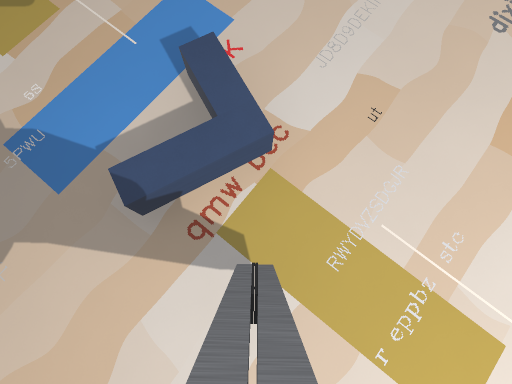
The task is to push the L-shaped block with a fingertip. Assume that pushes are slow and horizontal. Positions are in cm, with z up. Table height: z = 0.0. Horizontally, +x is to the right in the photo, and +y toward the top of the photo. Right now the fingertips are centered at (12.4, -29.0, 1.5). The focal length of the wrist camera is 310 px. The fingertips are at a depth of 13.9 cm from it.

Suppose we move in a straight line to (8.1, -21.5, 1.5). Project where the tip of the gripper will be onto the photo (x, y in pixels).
(171, 123)

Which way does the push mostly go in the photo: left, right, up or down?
up

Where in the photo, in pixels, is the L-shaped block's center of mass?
(205, 130)

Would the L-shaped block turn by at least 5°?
Yes.
